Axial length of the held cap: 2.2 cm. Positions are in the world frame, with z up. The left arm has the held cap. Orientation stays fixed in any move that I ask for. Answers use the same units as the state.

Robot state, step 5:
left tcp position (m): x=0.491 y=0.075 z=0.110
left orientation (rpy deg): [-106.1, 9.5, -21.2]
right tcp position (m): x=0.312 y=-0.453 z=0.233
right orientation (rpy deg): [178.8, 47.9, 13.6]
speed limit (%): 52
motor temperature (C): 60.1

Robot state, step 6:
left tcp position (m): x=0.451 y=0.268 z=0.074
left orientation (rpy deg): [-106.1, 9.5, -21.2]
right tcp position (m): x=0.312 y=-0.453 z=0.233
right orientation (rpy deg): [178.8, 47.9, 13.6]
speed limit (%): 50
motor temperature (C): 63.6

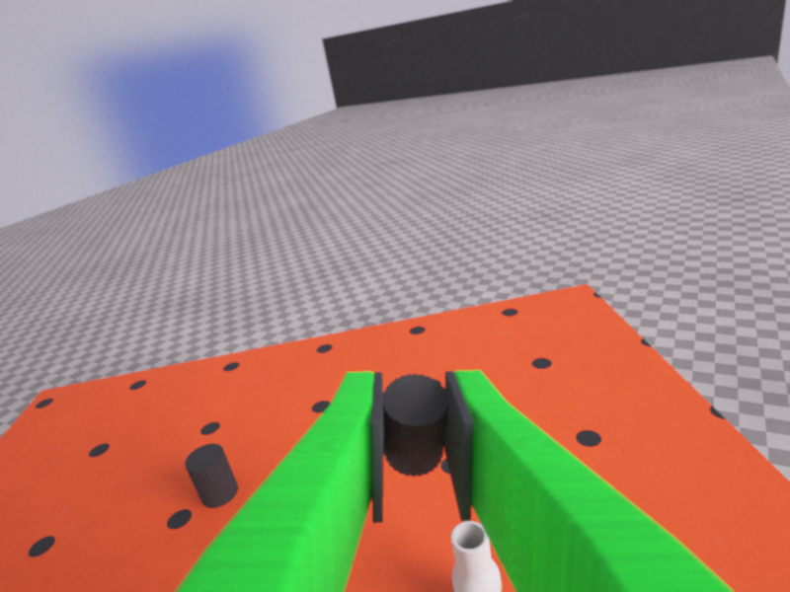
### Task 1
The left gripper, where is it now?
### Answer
x=0.451 y=0.268 z=0.074
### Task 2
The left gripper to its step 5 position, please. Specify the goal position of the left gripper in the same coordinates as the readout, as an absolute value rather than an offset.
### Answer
x=0.491 y=0.075 z=0.110
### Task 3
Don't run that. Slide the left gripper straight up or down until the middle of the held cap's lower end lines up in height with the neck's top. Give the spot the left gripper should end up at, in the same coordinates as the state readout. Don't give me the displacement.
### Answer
x=0.451 y=0.268 z=0.042
